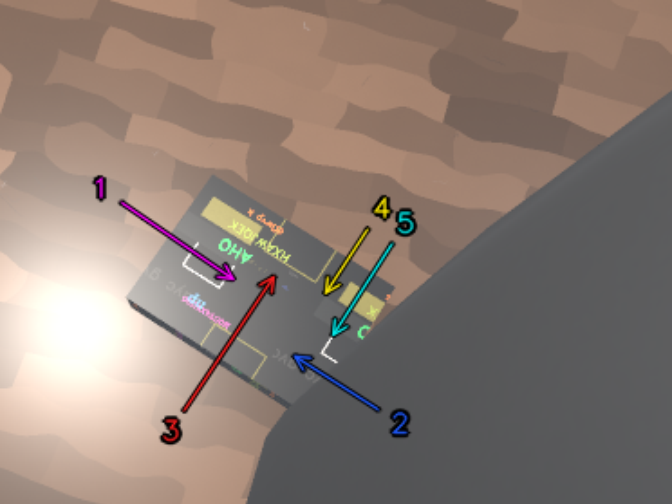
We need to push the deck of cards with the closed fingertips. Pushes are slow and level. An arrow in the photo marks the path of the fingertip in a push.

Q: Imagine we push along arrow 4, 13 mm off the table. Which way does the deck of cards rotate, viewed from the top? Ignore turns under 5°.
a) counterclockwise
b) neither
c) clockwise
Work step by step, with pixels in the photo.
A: The push goes from (367, 229) to (325, 292).
In the photo, it goes mostly down.
The center of mass is at (260, 297).
The push's line passes right of the center of mass.
Pushing down, right of the center of mass, turns it clockwise.
Answer: c
